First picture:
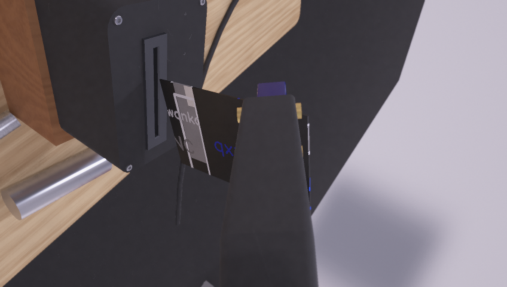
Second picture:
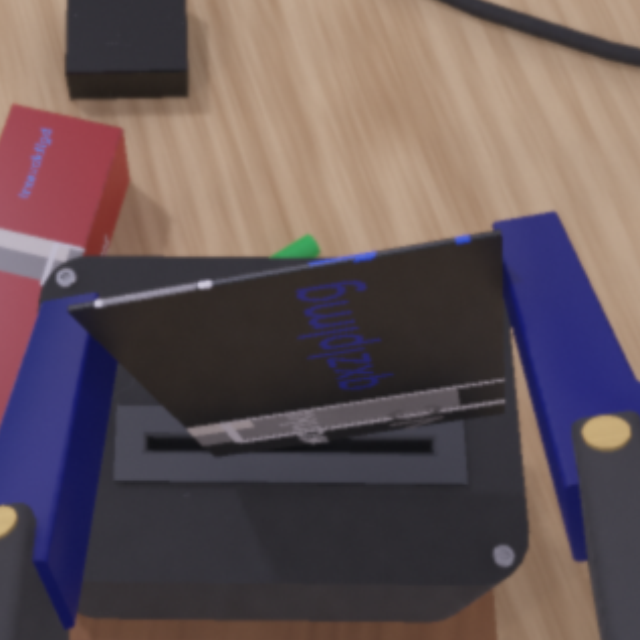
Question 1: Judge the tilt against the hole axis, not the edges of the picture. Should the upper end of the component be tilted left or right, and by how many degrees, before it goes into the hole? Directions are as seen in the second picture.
Right, 12 degrees
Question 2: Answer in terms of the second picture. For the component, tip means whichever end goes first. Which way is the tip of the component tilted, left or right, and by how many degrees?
Right, 12 degrees
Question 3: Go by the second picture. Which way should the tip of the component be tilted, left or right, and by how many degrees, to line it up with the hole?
Left, 12 degrees
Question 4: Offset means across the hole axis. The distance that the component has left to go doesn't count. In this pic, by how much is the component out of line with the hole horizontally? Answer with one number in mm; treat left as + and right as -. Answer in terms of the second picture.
-11.3 mm
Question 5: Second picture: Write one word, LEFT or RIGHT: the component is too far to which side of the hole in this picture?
RIGHT
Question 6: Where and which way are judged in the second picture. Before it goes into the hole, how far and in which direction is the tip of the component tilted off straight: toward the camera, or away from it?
6° away from the camera
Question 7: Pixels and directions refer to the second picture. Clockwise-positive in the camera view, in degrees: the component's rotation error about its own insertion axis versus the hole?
-6°
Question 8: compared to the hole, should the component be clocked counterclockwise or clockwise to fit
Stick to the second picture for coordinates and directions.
clockwise
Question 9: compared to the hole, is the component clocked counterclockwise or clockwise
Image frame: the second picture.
counterclockwise
